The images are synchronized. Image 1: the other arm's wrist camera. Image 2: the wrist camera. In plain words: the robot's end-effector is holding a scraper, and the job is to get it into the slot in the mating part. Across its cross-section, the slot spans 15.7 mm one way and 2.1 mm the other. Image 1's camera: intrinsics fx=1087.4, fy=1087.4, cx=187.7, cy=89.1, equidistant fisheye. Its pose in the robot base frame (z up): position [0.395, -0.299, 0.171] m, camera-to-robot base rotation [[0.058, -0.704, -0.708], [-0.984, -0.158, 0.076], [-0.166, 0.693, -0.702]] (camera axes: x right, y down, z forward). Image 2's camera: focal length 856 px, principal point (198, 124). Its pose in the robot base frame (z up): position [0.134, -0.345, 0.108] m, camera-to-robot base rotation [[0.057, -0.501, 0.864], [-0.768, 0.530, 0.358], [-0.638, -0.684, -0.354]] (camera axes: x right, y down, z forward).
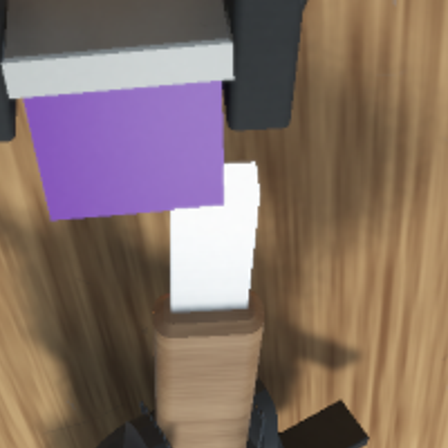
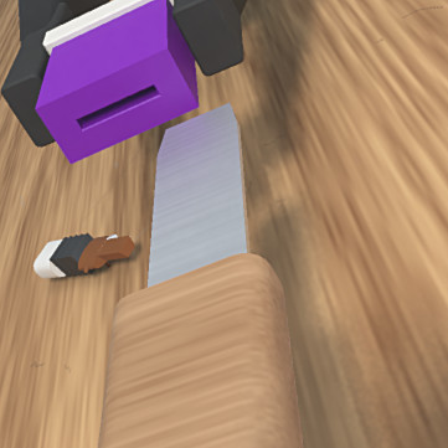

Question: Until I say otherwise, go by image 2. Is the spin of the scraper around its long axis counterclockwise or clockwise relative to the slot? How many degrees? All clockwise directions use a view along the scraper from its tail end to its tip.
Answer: 1° counterclockwise
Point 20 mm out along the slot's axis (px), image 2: (111, 165)

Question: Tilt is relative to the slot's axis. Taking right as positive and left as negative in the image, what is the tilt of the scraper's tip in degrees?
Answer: 2°

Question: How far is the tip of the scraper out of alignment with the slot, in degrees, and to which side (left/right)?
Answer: 2 degrees, right

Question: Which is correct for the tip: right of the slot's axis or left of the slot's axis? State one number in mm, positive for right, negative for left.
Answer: 14.3

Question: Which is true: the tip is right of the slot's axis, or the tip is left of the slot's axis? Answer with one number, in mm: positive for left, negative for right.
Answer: -14.3
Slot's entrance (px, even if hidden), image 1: (135, 180)
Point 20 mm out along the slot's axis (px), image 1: (145, 255)
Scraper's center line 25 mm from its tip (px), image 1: (212, 250)
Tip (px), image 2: (198, 117)

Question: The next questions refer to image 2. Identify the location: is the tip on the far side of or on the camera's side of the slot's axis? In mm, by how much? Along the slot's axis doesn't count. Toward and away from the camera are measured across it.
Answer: 0.7 mm to the camera's side

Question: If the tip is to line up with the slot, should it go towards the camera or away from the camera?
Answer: Away
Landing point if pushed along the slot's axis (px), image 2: (197, 105)
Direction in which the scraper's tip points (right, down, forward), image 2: [0.00, -0.51, 0.86]
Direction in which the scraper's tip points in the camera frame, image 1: [0.01, -0.68, -0.73]
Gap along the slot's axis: 4.7 mm
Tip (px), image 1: (216, 163)

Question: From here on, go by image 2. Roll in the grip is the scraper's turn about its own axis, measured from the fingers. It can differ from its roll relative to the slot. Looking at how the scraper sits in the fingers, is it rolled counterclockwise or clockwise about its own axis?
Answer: Counterclockwise
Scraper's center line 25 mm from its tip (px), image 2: (198, 201)
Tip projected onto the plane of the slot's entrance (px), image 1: (216, 144)
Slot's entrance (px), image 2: (117, 108)

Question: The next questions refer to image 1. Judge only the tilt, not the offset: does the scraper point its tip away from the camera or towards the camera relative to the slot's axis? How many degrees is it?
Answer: 1° towards

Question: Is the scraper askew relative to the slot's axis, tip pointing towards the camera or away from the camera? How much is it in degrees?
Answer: 1° towards
